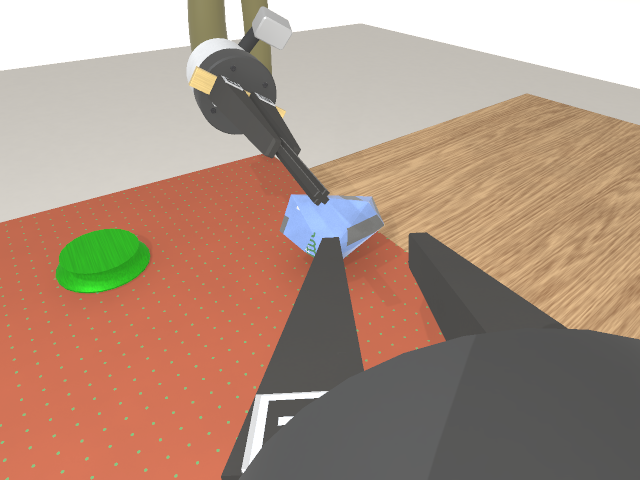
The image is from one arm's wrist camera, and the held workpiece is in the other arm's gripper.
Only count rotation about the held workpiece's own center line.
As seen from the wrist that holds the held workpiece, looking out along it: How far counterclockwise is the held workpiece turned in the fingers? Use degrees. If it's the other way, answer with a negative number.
14
